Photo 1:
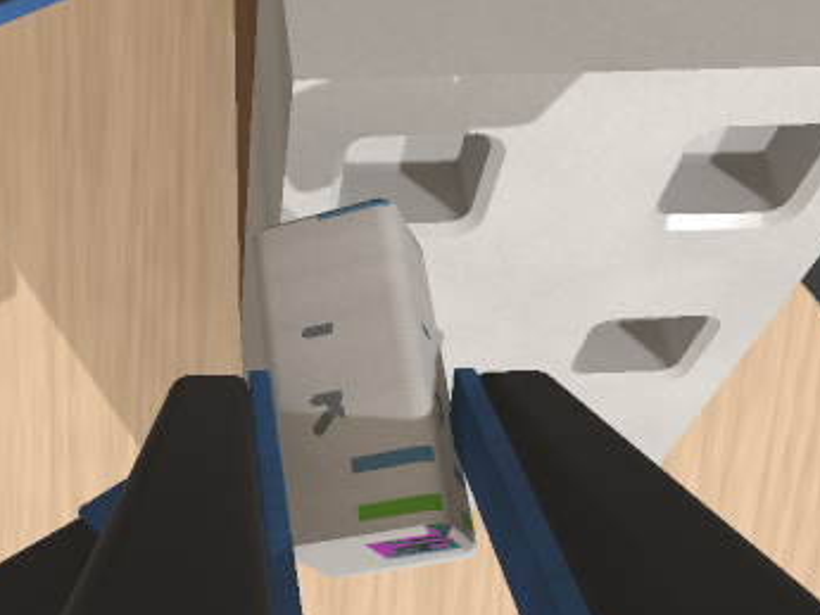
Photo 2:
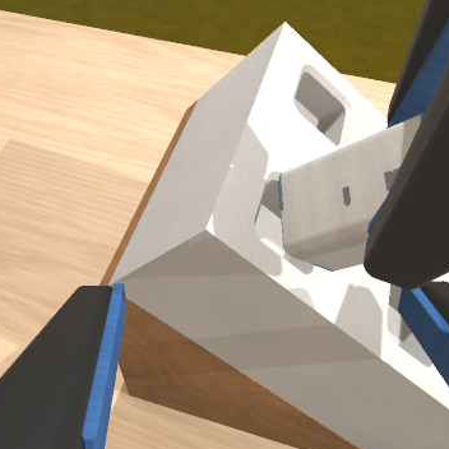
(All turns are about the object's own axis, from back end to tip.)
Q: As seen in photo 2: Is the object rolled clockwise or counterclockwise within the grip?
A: Counterclockwise
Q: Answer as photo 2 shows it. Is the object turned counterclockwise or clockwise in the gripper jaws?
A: Counterclockwise
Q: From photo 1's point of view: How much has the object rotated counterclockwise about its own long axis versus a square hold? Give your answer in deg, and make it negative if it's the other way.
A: +23
